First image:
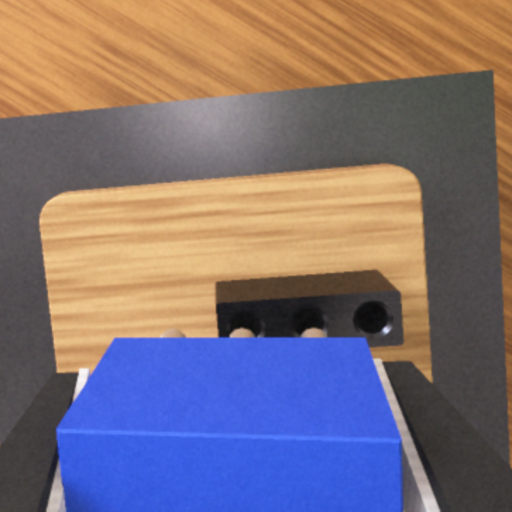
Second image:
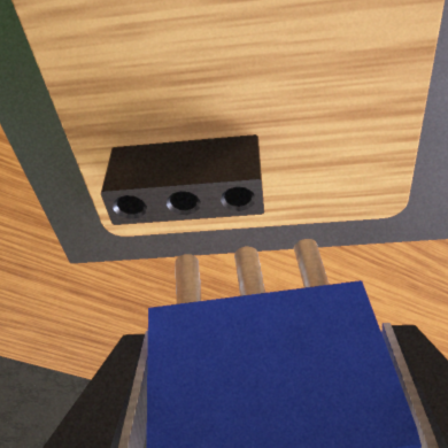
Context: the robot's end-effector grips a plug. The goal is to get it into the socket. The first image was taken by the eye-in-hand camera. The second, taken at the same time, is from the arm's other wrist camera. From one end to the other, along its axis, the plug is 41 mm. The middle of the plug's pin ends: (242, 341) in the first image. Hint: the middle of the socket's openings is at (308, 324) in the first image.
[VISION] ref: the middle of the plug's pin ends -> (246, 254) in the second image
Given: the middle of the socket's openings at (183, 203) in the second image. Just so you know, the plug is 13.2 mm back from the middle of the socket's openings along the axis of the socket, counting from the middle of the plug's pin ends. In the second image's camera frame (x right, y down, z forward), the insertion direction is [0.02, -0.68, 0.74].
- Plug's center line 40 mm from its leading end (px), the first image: (224, 483)
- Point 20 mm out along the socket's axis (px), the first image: (328, 367)
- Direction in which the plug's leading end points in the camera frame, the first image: [0.18, -0.14, 0.98]
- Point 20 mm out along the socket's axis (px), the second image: (177, 279)
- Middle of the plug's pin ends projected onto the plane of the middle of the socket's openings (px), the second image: (244, 206)
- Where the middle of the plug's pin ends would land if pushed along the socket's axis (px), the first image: (238, 316)
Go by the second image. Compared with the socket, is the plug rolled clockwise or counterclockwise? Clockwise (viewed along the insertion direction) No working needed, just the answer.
Clockwise
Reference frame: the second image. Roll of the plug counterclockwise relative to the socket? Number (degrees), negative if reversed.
-2
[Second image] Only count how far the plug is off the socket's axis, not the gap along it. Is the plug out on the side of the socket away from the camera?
Yes
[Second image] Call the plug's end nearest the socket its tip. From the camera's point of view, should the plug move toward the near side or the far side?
Toward the near side.
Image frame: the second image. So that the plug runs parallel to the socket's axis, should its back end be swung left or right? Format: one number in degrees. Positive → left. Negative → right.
6
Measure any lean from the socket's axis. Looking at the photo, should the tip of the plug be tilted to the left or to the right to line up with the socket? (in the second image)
To the right.
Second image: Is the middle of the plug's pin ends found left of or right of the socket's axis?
Right
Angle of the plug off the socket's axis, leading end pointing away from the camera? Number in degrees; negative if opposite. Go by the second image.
2
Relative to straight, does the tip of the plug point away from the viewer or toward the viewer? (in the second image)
away
